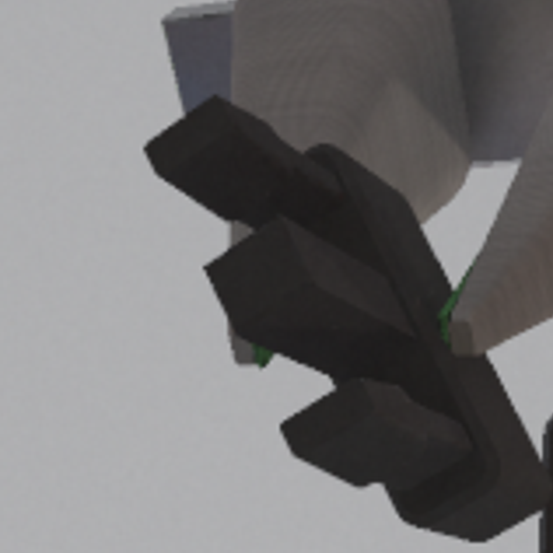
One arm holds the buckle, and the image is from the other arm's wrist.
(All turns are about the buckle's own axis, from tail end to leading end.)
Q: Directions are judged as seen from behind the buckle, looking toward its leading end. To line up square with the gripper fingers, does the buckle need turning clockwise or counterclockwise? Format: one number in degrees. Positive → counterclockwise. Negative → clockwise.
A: 29.1

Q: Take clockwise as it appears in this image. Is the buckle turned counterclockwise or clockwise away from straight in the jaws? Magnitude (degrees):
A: 29.1° counterclockwise

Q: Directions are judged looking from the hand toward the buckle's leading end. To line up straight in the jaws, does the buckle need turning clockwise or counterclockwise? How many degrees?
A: 29.1° counterclockwise
